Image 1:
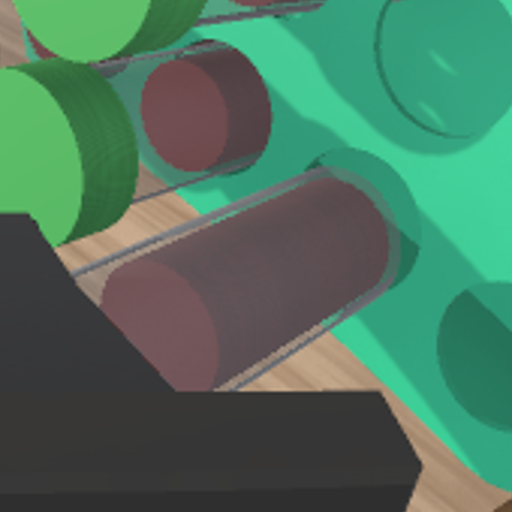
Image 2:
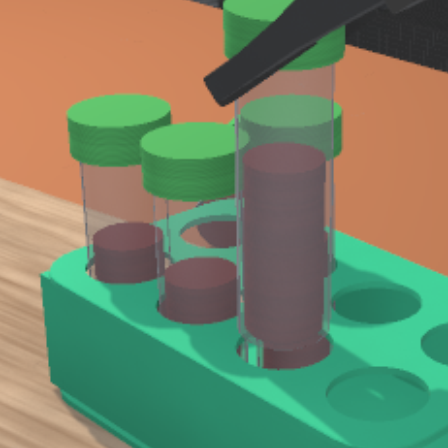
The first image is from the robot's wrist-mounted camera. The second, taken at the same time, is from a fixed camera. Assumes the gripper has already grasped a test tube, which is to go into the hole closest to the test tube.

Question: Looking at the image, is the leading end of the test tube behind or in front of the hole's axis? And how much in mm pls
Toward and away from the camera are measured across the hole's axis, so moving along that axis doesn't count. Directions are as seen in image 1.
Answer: Behind, 0.4 mm
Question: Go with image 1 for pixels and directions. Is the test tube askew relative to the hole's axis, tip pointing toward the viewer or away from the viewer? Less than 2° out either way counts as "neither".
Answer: neither
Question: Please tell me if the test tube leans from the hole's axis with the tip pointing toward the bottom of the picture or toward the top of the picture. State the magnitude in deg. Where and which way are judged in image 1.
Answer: Up, 2°
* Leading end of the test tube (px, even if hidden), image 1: [340, 235]
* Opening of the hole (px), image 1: [355, 222]
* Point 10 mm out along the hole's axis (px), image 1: [328, 234]
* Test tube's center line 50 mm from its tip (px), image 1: [176, 323]
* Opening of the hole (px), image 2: [285, 344]
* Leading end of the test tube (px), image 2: [284, 328]
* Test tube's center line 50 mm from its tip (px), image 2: [284, 172]
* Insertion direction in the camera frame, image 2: [-0.02, 0.93, 0.36]
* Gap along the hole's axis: 6.1 mm
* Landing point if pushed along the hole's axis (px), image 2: [284, 346]
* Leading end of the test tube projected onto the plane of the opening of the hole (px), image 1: [356, 228]
